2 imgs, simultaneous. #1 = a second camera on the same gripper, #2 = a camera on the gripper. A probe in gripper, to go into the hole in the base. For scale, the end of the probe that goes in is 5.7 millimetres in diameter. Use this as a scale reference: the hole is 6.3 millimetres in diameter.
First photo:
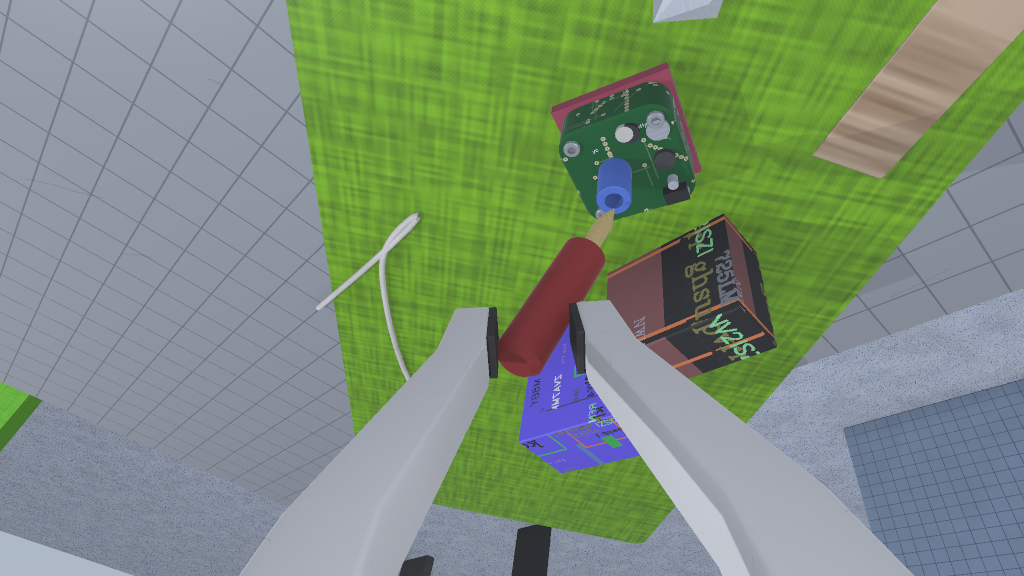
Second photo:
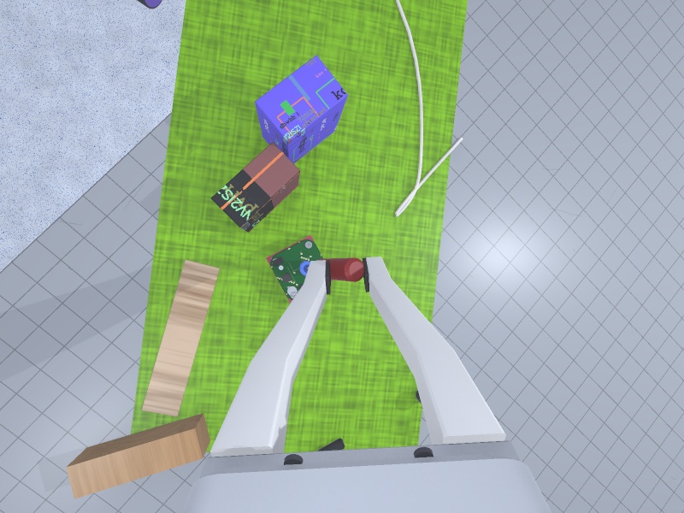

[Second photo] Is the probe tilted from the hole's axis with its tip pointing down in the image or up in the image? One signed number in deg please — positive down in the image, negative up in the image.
1

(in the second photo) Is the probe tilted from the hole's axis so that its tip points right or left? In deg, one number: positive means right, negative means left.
-20

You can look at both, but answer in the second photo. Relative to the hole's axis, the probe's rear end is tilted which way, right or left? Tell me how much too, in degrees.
20 degrees right
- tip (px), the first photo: (613, 209)
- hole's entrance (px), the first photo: (613, 201)
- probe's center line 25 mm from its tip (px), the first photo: (583, 256)
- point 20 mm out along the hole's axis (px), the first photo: (612, 240)
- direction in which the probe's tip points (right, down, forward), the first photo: [0.47, -0.65, 0.60]
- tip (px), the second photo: (307, 268)
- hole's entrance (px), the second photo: (307, 268)
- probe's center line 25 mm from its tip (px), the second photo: (322, 268)
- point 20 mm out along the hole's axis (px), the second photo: (309, 269)
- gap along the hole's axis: 3.8 mm
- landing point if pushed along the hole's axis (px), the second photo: (307, 267)
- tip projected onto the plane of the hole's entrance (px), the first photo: (613, 202)
